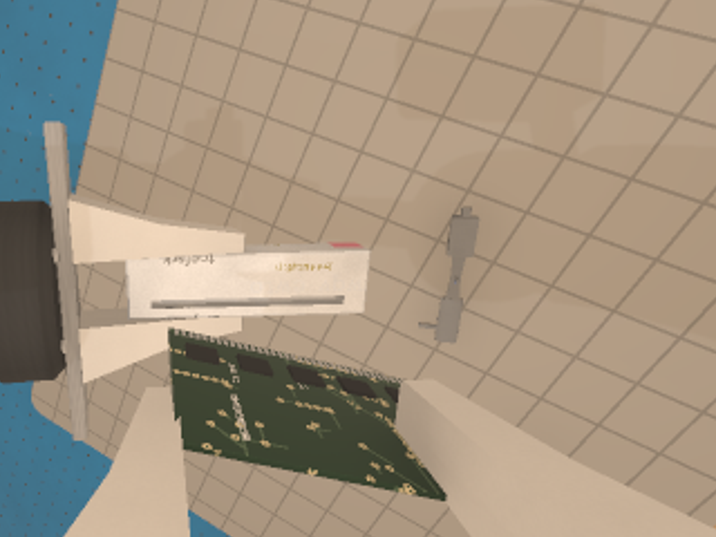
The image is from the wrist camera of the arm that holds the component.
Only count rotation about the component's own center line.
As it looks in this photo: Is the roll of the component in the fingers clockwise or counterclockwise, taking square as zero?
clockwise
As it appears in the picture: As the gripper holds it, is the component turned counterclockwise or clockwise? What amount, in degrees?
15 deg clockwise
